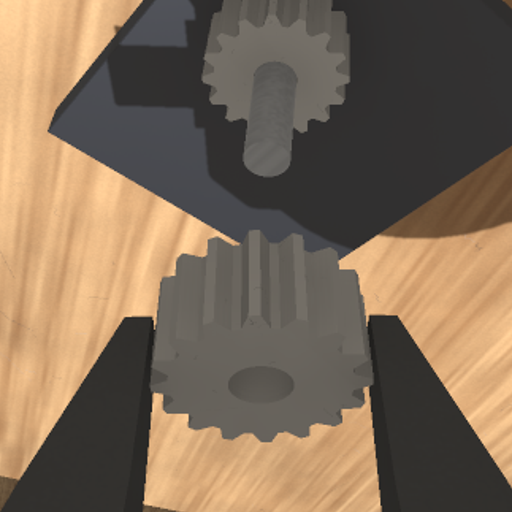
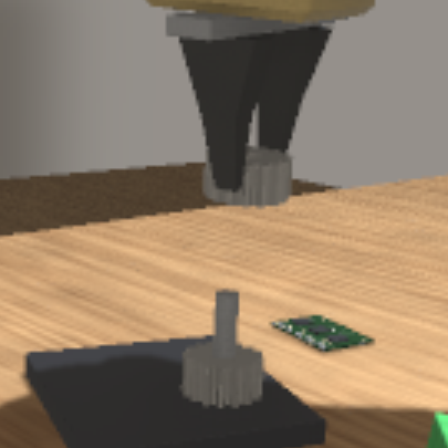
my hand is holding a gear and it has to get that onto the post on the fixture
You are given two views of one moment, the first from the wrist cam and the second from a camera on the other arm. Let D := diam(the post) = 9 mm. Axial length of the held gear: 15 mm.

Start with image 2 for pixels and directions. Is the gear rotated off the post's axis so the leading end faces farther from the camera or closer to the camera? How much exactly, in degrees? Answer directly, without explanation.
farther, 5.5 degrees
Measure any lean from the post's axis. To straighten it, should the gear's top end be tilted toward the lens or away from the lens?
Away from the lens, 5.5 degrees.
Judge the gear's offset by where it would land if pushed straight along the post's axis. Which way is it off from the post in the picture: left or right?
Right
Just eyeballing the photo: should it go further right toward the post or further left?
It should go further left.
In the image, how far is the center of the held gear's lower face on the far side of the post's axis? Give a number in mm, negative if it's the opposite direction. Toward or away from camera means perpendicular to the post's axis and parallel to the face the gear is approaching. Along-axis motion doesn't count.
-4
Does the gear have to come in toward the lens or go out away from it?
out
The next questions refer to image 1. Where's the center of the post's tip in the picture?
[266, 159]
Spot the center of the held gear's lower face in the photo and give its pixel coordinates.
[260, 301]
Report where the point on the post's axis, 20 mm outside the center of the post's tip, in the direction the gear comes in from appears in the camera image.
[258, 238]
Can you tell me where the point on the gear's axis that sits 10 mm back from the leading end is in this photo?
[260, 355]
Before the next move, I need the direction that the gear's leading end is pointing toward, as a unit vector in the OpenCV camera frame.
[0.00, -0.72, 0.69]
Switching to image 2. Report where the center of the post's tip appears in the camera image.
[227, 292]
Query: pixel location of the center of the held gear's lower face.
[246, 195]
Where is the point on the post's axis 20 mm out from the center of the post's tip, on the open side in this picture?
[230, 240]
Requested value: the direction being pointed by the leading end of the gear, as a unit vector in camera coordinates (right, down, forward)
[-0.07, 0.94, 0.32]
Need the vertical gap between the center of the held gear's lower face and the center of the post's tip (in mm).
38 mm
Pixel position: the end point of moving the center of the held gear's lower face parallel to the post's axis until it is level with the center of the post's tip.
[240, 296]
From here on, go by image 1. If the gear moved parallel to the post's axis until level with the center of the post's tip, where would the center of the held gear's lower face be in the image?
[276, 135]
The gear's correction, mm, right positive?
-1 mm
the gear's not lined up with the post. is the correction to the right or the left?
to the left
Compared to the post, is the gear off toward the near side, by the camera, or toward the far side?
Toward the near side, 6 mm.
